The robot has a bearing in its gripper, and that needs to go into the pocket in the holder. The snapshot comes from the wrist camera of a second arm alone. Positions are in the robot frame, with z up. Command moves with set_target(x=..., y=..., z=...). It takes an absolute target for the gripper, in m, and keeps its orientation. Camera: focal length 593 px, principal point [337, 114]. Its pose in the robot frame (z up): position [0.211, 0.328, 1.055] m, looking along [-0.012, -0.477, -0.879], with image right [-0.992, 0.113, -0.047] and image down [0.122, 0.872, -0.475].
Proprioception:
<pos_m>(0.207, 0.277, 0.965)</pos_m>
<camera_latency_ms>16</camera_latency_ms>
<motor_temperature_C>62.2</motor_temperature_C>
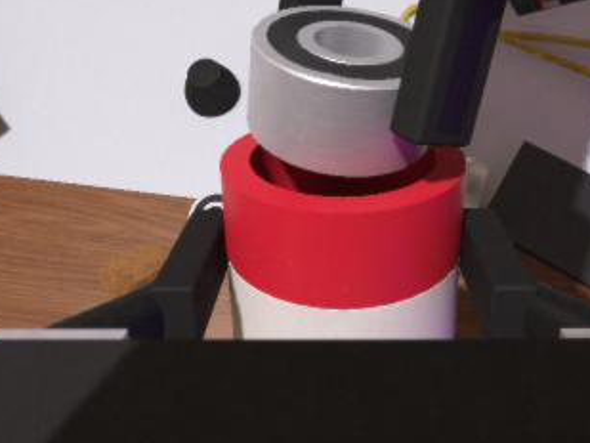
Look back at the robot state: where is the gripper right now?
(0.207, 0.277, 0.965)
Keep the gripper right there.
set_target(x=0.207, y=0.277, z=0.965)
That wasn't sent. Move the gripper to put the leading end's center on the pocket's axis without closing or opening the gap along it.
set_target(x=0.206, y=0.278, z=0.966)
